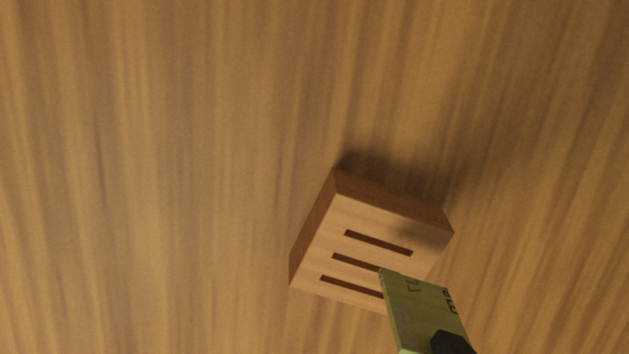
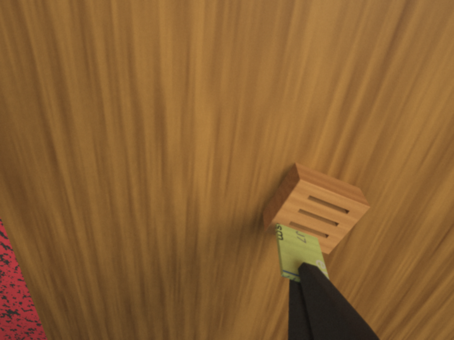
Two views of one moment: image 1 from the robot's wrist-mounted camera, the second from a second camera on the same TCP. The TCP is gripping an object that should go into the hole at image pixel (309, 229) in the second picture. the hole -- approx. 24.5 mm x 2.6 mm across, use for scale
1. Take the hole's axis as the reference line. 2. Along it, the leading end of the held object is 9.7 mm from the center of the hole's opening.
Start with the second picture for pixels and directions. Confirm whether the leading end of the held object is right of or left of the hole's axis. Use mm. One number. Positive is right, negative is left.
-6.8
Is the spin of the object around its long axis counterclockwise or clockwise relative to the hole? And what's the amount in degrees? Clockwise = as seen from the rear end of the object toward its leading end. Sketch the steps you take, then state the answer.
Across its leading end, its midline runs from [275, 223] to [316, 238]
Matched to the hole, that would run from [275, 223] to [316, 238]
So it's rolled about 0°
Answer: 0°
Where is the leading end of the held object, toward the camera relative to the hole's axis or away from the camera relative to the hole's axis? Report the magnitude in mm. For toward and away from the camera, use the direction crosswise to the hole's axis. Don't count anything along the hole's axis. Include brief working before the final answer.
The second picture: leading end at [296, 231], hole at [309, 229]
The first picture: leading end at [412, 280], hole at [379, 243]
Let g be the gap along the axis, d the offset away from the second picture's camera, and s the offset to the right in the second picture
s ≈ -6.8 mm
In the second picture it looks -0.5 mm out along the axis: 0.7 g + 0.71 d + 0.02 s = -0.5
In the first picture it looks 13.7 mm out along the axis: 0.61 g - 0.79 d + 0.02 s = 13.7
Solving: g = 9.7 mm, d = -10.0 mm
Answer: Toward, 10.0 mm
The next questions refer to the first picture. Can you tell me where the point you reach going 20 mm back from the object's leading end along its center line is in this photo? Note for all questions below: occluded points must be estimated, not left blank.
[429, 327]
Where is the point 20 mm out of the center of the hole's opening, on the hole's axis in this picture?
[390, 284]
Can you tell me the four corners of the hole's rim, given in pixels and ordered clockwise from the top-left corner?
[346, 228], [414, 251], [410, 257], [343, 235]
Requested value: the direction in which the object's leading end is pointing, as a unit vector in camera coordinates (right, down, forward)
[-0.05, -0.48, 0.88]
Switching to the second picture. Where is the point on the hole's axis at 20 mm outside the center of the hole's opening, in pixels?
[316, 257]
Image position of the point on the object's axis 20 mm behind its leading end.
[302, 261]
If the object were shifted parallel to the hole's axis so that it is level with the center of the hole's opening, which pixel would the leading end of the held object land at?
[293, 219]
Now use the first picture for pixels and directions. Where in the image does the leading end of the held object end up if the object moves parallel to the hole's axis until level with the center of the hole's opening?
[406, 260]
